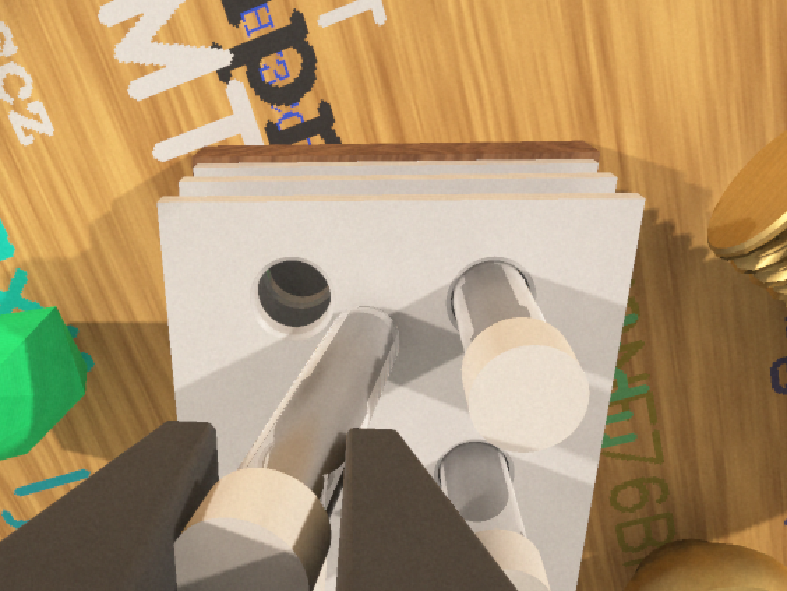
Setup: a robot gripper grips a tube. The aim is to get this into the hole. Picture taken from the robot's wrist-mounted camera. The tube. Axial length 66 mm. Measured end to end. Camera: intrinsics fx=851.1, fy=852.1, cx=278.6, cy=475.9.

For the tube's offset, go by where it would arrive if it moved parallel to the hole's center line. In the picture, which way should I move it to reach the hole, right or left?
left
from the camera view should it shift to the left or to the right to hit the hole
to the left
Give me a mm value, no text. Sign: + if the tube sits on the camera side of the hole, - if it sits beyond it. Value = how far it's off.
-4.2
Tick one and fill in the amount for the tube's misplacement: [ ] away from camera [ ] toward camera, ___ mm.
Away from camera, 4.2 mm
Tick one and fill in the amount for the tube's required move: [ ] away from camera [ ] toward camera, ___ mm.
Toward camera, 4.2 mm
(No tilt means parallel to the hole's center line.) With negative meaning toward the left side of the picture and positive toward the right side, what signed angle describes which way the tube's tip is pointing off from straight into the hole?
+10°
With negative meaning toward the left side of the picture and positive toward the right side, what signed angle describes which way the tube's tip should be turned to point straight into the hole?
-10°
